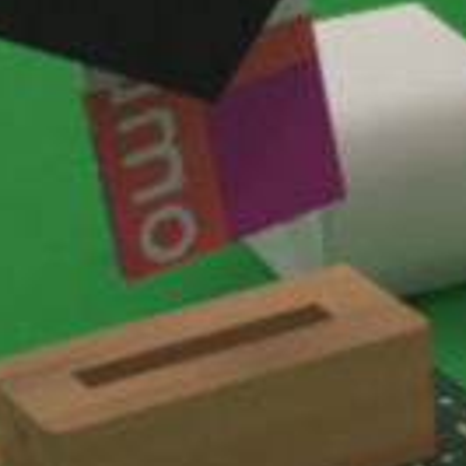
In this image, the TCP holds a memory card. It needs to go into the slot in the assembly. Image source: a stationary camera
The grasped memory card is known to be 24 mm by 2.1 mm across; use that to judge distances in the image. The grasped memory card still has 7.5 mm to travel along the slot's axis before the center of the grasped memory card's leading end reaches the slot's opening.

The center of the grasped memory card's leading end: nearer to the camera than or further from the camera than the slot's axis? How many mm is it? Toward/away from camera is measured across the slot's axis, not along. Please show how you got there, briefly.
Lower end at [234, 237], slot at [204, 345]
Gap along the axis ≈ 7.5 mm
Pushed straight in, it lands at [240, 309]
Its miss has a component of 32.8 px further from the camera
Scale that way ≈ 4.29 px/mm
Offset = 32.8 / 4.29 = 7.6 mm
So: further, 7.6 mm
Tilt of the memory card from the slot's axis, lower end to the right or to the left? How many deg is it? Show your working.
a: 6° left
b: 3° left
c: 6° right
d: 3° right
Lower end at [234, 237]
10 mm back along its center line: [215, 144]
If it were straight, that would be at [226, 142]
The difference has a component of 11.8 px to the left
At about 10.45 px/mm, that's 11.8 / 10.45 = 1.1 mm
Its top leans asin(1.1 / 10) = 6° that way, so its lower end points to the right
So: c
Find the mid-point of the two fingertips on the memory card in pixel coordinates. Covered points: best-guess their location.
[237, 5]
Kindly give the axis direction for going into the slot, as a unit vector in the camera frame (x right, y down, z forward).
[0.05, 0.95, 0.31]
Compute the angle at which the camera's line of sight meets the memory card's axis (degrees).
66°
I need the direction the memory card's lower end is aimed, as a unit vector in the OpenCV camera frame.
[0.16, 0.93, 0.34]
